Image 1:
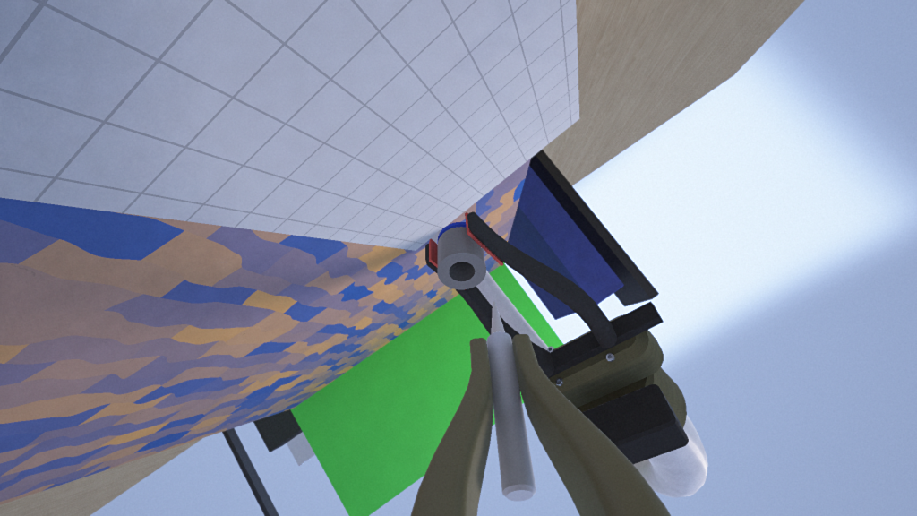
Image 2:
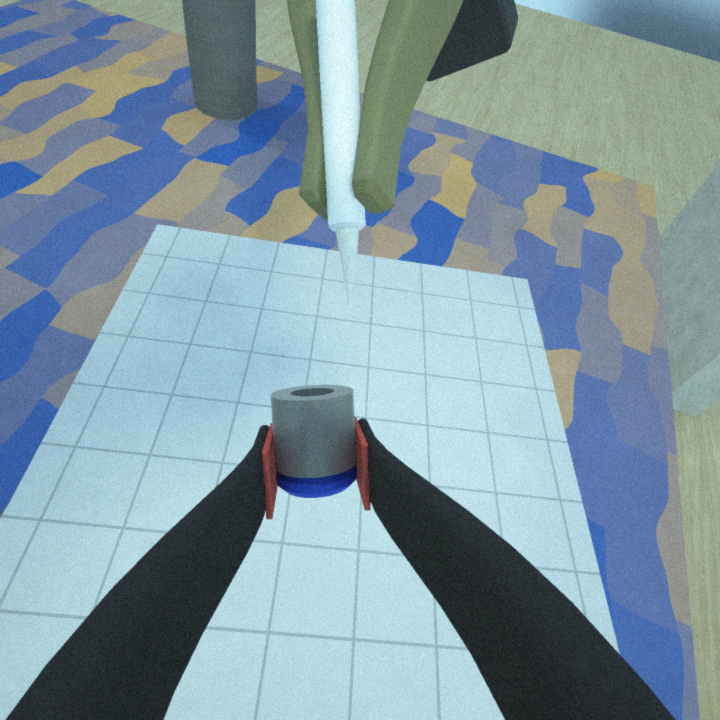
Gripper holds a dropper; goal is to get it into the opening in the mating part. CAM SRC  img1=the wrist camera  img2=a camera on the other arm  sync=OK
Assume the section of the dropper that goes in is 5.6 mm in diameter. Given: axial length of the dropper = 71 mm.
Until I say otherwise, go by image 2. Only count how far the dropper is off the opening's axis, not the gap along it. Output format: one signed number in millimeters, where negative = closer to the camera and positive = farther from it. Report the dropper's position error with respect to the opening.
-5.1

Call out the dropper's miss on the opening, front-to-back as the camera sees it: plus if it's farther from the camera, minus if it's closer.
-5.1 mm

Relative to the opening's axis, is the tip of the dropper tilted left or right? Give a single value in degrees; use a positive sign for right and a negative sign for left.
+0.3

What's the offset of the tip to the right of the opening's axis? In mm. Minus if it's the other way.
+10.9

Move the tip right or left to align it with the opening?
Left
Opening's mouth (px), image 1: [461, 271]
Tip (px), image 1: [493, 302]
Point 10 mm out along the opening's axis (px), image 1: [462, 287]
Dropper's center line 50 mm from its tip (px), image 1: [509, 421]
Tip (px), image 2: [351, 305]
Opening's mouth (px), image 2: [312, 391]
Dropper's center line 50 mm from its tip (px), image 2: [339, 89]
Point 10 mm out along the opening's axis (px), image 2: [310, 353]
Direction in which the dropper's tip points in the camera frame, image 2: [0.05, 0.99, 0.11]
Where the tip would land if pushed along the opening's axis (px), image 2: [355, 393]
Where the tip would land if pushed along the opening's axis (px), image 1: [488, 266]

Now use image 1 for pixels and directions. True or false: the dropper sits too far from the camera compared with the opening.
False

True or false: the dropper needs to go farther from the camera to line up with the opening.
True

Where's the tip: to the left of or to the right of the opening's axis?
Right
